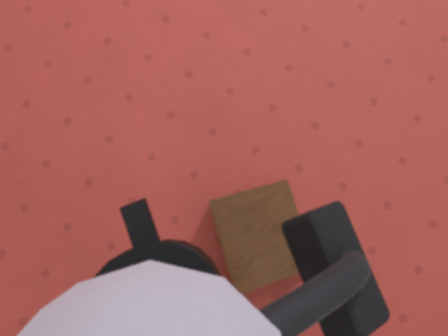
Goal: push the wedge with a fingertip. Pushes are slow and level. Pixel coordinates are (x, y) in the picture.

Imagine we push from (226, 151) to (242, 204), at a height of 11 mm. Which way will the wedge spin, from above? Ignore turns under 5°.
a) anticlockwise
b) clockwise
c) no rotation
c
